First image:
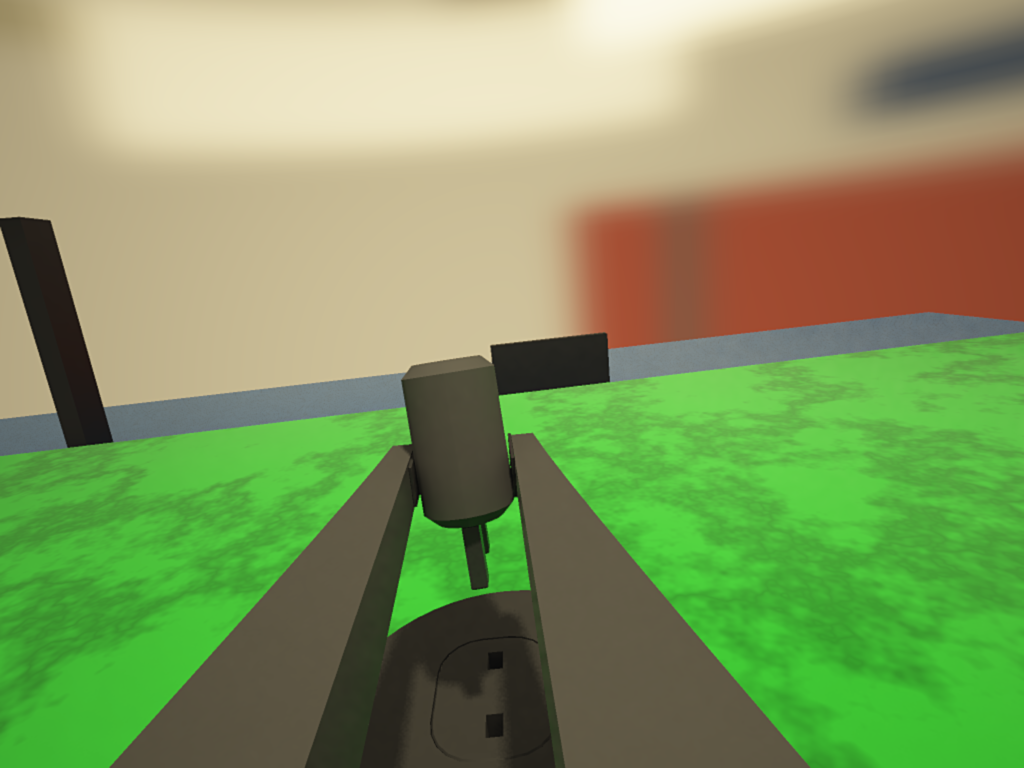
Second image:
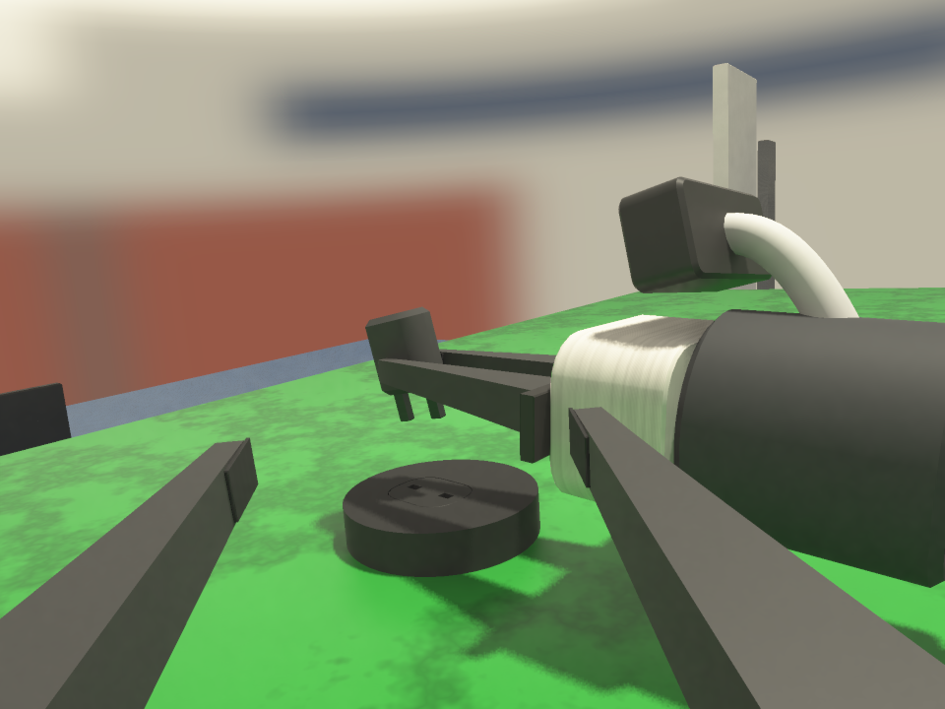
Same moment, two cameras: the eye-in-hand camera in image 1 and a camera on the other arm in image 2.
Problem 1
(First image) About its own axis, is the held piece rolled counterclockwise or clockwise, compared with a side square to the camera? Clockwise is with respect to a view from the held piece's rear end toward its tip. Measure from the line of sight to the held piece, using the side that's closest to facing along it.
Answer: clockwise

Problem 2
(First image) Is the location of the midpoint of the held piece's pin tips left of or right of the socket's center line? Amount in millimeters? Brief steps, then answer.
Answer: Tip at (481, 566), socket at (495, 690)
Gap along the axis ≈ 36.8 mm
Pushed straight in, it lands at (496, 686)
Its miss has a component of 1.8 px right
Scale that way ≈ 3.72 px/mm
Offset = 1.8 / 3.72 = 0.5 mm
=> right, 0.5 mm

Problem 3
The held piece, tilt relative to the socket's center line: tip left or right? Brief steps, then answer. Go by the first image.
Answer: Tip at (481, 566)
50 mm back along its center line: (450, 373)
If it were straight, that would be at (458, 376)
The difference has a component of 8.3 px left
At about 4.15 px/mm, that's 8.3 / 4.15 = 2.0 mm
Its rear end leans asin(2.0 / 50) = 2° that way, so its tip points right
=> right

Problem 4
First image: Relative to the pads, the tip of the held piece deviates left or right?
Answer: right

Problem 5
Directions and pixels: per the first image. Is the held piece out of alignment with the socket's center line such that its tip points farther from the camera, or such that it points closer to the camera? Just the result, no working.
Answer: closer

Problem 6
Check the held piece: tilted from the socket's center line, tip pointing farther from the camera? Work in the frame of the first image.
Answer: no

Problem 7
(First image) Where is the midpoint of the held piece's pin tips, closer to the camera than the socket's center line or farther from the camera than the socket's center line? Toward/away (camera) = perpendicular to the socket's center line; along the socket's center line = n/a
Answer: farther

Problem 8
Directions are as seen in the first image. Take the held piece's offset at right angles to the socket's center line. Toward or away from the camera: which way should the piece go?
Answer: Toward the camera

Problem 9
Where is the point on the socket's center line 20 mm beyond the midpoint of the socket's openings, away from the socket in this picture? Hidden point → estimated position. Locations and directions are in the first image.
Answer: (487, 626)

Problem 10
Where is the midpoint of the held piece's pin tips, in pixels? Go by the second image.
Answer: (423, 419)

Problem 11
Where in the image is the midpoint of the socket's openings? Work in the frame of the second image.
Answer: (429, 491)

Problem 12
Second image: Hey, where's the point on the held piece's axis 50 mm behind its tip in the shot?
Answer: (397, 319)

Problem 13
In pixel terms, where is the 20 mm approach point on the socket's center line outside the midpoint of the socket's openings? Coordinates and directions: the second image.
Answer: (426, 452)

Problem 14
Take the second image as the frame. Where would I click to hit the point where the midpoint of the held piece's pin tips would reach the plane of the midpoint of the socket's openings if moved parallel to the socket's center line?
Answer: (428, 490)

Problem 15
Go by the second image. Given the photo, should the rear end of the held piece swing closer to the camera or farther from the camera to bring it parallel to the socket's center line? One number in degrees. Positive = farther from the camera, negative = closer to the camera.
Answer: -5

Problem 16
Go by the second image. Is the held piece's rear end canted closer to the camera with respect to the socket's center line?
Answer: no
